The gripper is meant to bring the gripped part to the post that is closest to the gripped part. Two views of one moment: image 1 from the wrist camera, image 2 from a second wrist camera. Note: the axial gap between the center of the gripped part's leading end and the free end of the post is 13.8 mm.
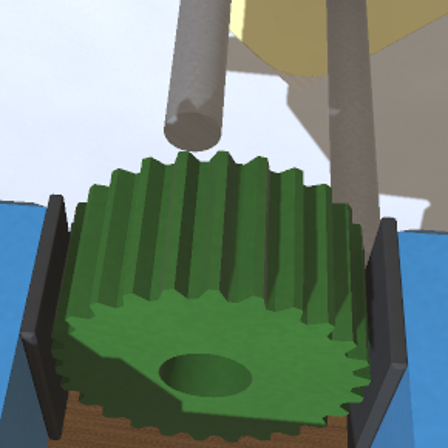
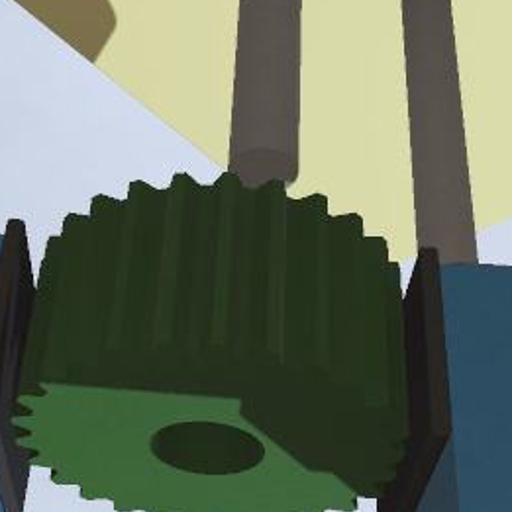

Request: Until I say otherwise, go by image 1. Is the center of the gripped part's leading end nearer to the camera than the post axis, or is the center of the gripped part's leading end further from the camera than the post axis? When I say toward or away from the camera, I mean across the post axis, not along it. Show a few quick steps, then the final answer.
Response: Image 1: leading end at [214, 247], post at [192, 132]
Image 2: leading end at [217, 289], post at [263, 171]
Let g be the gap along the axis, d the offset away from image 1's camera, and s the offset to the right in image 1
s ≈ 3.2 mm
In image 1 it looks 10.8 mm out along the axis: 0.74 g + 0.68 d - 0.02 s = 10.8
In image 2 it looks 9.5 mm out along the axis: 0.75 g - 0.66 d - 0.05 s = 9.5
Solving: g = 13.8 mm, d = 1.0 mm
So: Further

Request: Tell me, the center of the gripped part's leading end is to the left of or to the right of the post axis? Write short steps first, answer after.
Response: Leading end at [214, 247], post at [192, 132]
Gap along the axis ≈ 13.8 mm
Pushed straight on, it lands at [222, 141]
Its miss has a component of 30.4 px to the right
Scale that way ≈ 9.43 px/mm
Offset = 30.4 / 9.43 = 3.2 mm
So: Right

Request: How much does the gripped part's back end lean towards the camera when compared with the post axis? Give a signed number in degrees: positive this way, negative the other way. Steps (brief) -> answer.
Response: If it were straight, the gripped part would be seen about 55° from end-on
It's seen about 55° from end-on
Its back end leans 55 - 55 = 0°
So: 0
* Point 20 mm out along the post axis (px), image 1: [176, 291]
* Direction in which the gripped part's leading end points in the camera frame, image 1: [0.11, -0.80, 0.59]
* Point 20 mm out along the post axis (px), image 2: [254, 367]
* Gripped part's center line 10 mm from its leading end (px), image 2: [210, 400]
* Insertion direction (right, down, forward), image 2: [0.11, -0.80, 0.59]
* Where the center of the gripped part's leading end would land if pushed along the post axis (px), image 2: [226, 159]

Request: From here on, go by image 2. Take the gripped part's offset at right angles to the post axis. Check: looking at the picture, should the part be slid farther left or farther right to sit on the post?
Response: Farther right
